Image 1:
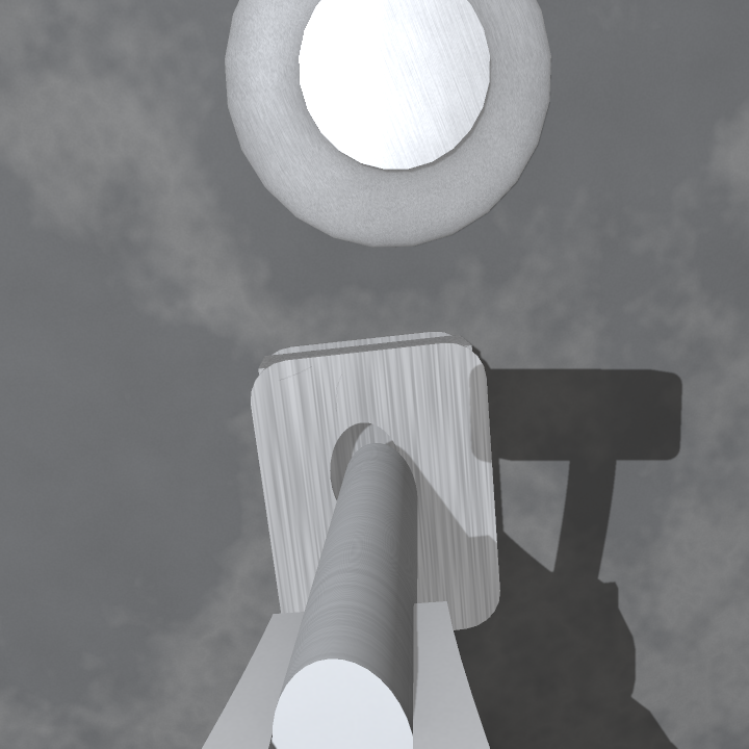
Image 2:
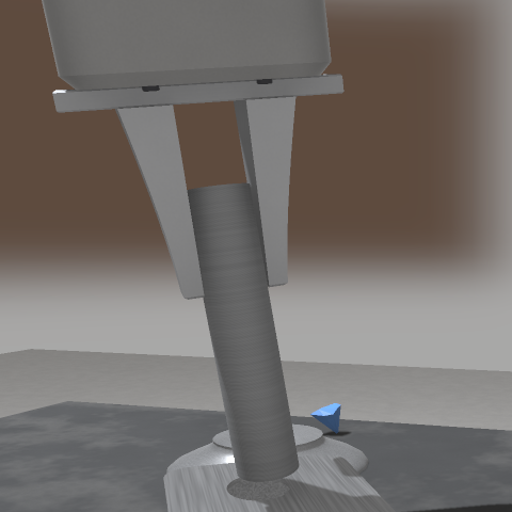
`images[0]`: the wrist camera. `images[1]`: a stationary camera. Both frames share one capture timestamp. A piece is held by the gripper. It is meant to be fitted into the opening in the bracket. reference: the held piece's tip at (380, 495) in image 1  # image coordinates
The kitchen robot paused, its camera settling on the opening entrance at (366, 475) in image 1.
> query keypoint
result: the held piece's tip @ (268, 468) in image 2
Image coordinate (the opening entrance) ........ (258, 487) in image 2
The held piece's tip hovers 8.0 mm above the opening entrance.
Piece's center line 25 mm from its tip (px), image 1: (375, 532)
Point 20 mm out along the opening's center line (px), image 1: (370, 500)
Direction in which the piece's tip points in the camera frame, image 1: [0.07, -0.22, 0.97]
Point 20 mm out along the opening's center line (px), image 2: (256, 435)
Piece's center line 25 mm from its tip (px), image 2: (256, 403)
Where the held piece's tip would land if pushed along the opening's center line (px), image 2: (268, 489)
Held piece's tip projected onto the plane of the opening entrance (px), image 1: (378, 486)
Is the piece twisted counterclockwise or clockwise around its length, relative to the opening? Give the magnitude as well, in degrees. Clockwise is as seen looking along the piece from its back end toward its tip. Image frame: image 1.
1 degree counterclockwise
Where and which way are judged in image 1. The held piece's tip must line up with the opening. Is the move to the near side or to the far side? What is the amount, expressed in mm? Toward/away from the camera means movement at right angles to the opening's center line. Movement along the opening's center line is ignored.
4.3 mm to the near side
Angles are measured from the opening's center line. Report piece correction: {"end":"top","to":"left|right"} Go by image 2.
{"end":"top","to":"right"}
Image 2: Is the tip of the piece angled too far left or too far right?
Too far right
